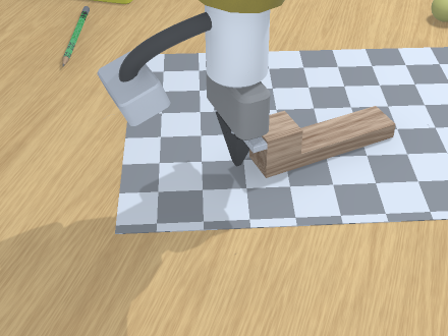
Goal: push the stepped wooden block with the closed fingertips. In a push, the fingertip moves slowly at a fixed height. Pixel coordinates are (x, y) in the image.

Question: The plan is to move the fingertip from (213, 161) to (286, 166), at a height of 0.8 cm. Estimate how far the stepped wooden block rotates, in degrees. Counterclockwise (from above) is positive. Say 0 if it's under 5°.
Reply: 7
